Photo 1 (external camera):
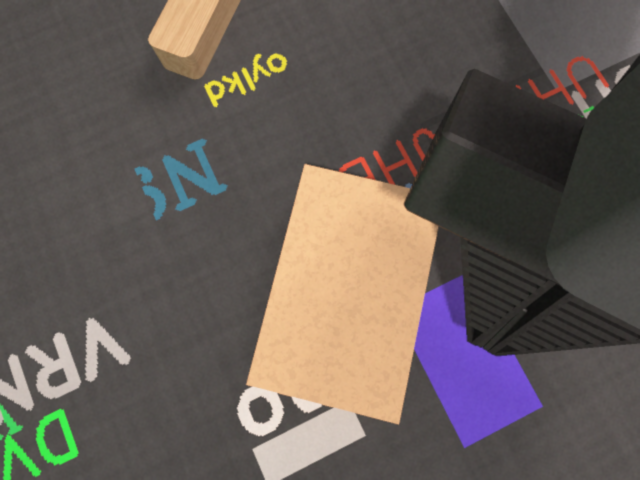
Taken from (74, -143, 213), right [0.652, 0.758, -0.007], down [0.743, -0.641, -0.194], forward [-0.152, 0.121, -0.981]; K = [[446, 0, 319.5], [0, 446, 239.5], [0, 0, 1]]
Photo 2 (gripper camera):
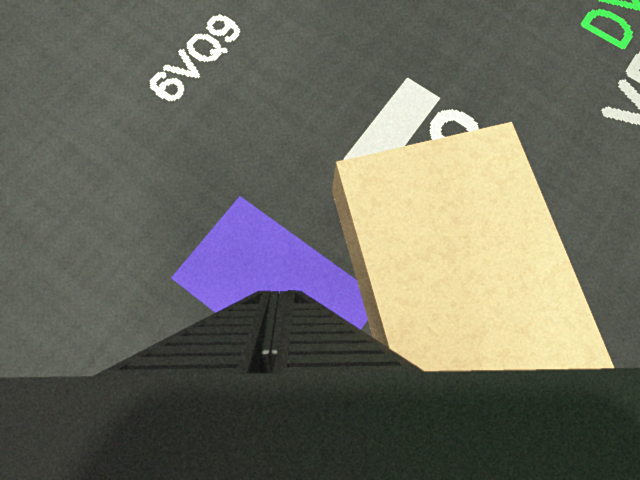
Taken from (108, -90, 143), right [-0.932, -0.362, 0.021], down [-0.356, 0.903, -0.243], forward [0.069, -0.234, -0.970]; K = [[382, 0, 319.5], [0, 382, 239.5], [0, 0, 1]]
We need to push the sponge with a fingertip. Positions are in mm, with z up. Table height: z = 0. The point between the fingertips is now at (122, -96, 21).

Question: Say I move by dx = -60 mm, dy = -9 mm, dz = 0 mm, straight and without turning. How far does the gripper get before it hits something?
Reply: About 21 mm
